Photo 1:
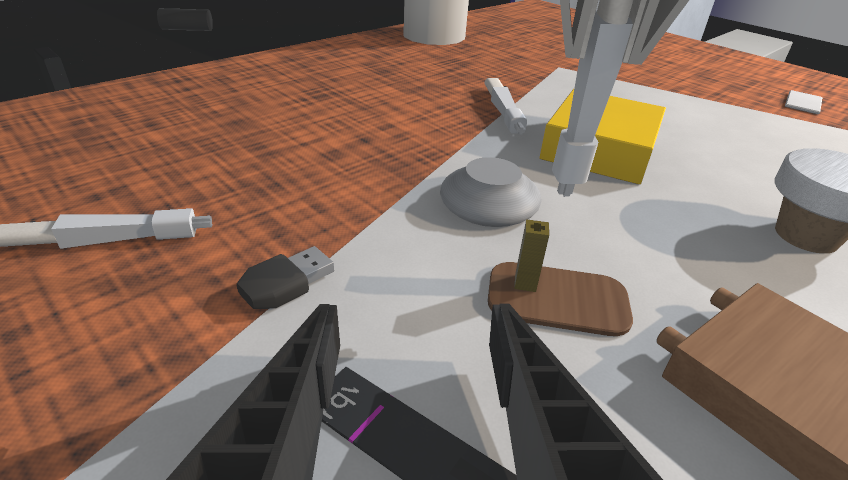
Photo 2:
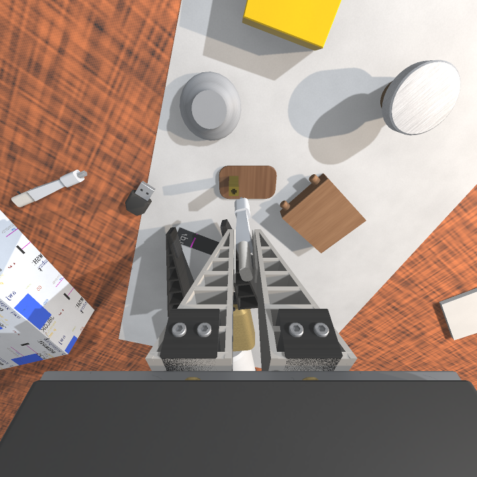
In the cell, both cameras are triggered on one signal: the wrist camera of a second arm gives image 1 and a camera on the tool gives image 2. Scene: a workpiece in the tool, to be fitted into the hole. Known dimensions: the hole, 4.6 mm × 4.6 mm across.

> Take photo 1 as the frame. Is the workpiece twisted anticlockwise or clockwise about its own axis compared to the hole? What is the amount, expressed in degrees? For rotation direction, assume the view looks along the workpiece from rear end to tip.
Unclear from this view: probably between 8° anticlockwise and 40° anticlockwise. A closer look or another angle would help.
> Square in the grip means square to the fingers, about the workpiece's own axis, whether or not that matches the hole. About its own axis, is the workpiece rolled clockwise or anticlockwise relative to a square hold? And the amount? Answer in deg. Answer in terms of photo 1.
Unclear from this view: somewhere between 10° clockwise and 23° anticlockwise. I'd look again from closer, or from another side.
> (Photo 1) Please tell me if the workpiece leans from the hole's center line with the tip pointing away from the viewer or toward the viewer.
Away
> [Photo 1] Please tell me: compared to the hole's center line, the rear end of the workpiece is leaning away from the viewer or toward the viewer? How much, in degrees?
5° toward
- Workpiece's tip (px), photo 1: [564, 192]
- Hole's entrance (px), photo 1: [537, 227]
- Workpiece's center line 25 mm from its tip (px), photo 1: [584, 118]
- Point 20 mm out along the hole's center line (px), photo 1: [549, 172]
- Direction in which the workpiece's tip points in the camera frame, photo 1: [-0.04, 0.75, 0.67]
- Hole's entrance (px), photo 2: [233, 191]
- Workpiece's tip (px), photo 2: [241, 199]
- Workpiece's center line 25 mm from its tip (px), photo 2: [242, 219]
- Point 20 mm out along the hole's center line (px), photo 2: [233, 203]
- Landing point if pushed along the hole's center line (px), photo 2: [241, 191]
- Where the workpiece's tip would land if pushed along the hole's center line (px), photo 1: [555, 229]
